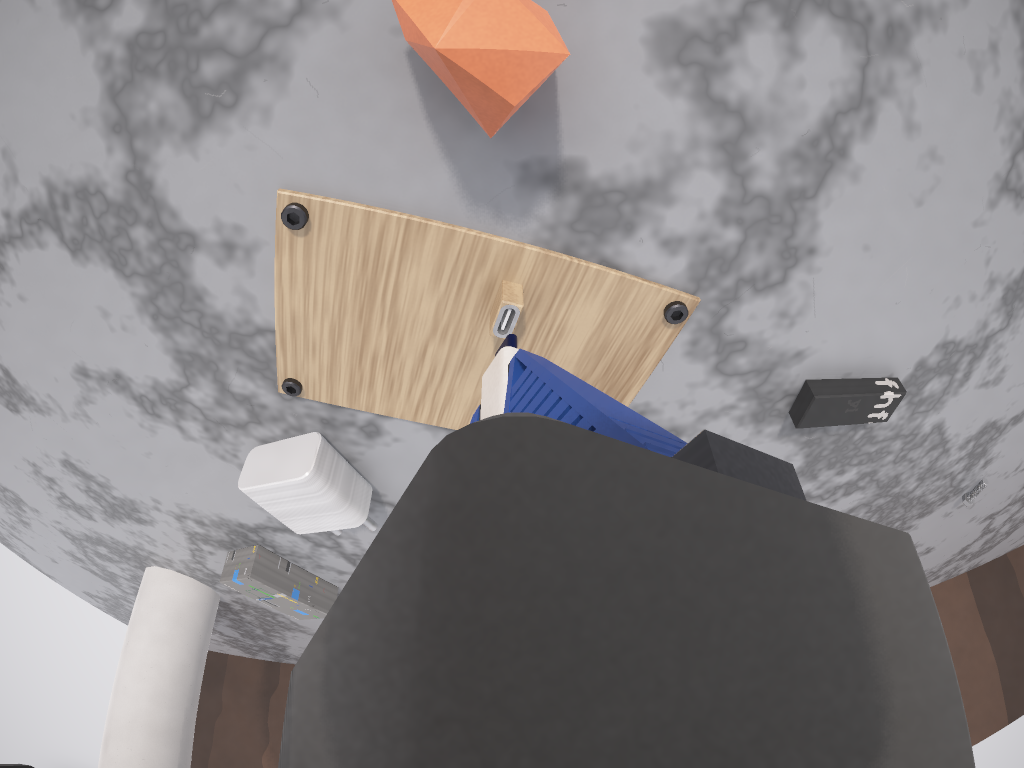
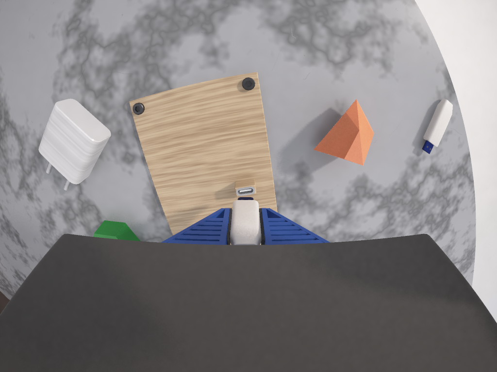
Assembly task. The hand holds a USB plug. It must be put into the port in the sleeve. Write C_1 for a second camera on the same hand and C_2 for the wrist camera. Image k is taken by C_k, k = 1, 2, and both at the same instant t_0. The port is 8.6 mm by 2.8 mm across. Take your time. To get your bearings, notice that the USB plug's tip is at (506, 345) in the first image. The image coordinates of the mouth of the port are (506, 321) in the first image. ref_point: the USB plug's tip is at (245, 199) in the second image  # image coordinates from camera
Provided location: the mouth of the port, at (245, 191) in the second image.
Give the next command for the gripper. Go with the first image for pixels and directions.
Turn the USB plug 10° counterclockwise, as seen from its back end. Then push it straight in.

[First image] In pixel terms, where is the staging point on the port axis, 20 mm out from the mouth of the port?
(506, 380)

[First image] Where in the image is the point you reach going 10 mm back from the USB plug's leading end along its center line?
(506, 376)

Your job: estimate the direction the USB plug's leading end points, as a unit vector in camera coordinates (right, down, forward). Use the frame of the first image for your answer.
[0.00, -0.72, 0.70]

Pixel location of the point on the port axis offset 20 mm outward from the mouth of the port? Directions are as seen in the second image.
(245, 210)

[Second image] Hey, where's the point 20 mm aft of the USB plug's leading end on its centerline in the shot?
(245, 220)

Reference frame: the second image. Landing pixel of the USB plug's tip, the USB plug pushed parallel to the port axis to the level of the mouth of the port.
(245, 191)

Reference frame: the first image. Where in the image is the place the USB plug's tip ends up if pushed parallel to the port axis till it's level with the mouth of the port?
(506, 321)

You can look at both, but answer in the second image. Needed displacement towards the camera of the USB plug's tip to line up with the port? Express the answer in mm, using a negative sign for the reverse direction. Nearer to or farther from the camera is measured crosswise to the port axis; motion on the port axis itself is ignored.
-0.1
